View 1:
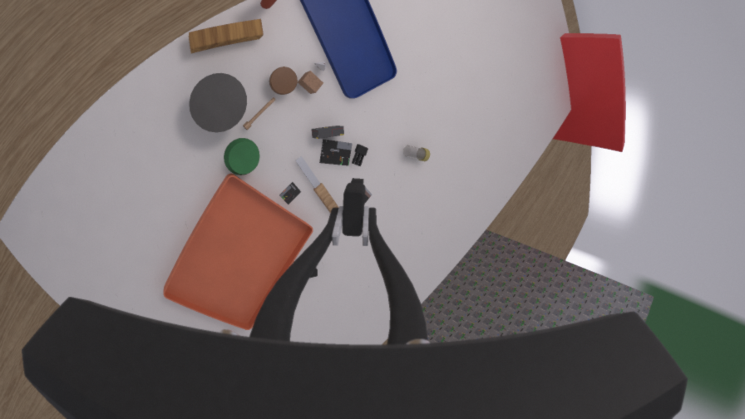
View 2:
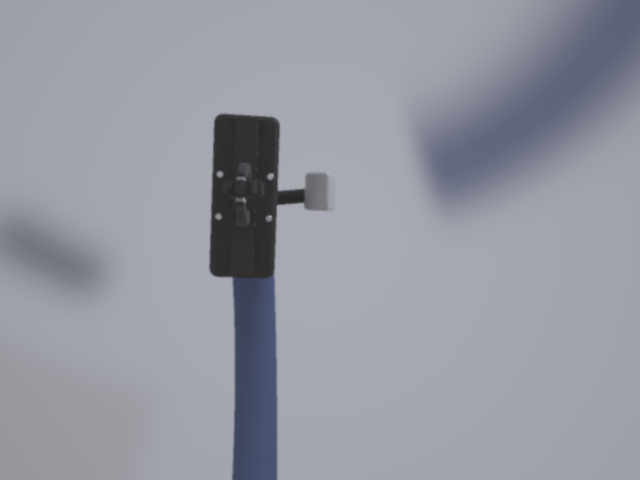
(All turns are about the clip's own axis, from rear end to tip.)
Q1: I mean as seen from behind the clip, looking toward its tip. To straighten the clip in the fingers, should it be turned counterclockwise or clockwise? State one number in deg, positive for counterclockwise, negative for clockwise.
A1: 4

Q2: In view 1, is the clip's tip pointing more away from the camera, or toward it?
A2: Away
